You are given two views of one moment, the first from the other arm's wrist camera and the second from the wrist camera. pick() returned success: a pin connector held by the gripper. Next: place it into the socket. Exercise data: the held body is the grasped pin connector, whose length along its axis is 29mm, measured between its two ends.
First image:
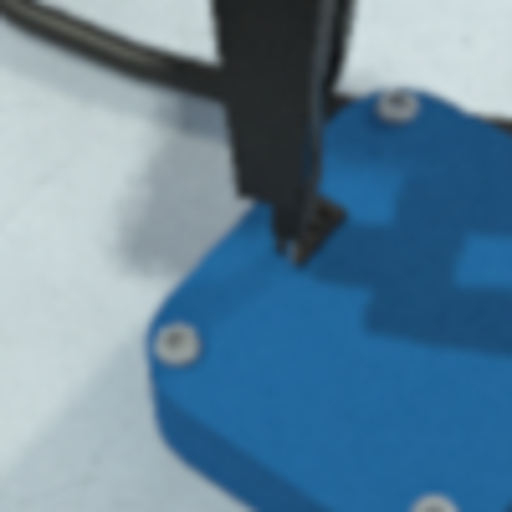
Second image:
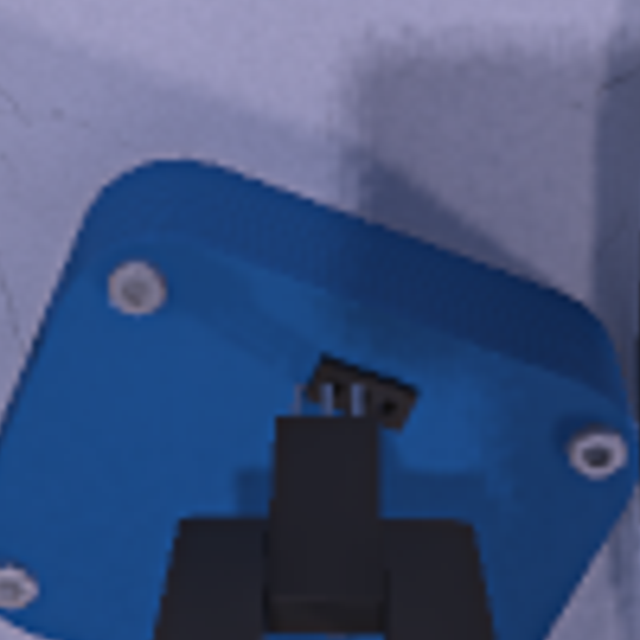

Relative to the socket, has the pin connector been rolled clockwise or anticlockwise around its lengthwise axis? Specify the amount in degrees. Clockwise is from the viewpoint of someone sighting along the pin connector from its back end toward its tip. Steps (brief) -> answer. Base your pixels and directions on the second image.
Across its tip, its midline runs from (293, 387) to (360, 388)
Matched to the socket, that would run from (296, 376) to (358, 398)
So it's rolled about 22° anticlockwise
So: Anticlockwise, 22 degrees
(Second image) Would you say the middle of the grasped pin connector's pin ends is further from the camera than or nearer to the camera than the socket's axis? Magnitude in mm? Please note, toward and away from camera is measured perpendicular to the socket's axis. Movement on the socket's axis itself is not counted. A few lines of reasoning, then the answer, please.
The second image: tip at (327, 387), socket at (361, 398)
The first image: tip at (295, 244), socket at (311, 226)
Let g be the gap along the axis, d the offset away from the second image's camera, and s the offset to the right in the second image
s ≈ -3.0 mm
In the second image it looks -1.0 mm out along the axis: 0.57 g + 0.82 d + 0.01 s = -1.0
In the first image it looks -1.8 mm across the axis (right is positive): 0.98 d + 0.2 s = -1.8
Solving: g = 0.1 mm, d = -1.2 mm
So: Nearer, 1.2 mm
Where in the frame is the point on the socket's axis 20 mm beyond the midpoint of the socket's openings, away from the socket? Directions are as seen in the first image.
(316, 121)
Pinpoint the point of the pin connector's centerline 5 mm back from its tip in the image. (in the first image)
(296, 220)
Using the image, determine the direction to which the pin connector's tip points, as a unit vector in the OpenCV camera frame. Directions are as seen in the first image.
[0.00, 0.58, 0.82]
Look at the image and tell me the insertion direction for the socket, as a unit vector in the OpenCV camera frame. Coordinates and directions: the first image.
[0.00, 0.58, 0.82]
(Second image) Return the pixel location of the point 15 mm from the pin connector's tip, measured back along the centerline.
(326, 495)
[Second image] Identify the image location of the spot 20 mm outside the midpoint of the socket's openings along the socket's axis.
(364, 548)
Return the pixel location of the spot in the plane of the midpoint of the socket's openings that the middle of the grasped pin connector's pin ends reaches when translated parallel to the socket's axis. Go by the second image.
(327, 386)
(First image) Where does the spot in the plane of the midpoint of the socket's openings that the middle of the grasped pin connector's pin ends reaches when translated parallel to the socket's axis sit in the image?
(295, 245)
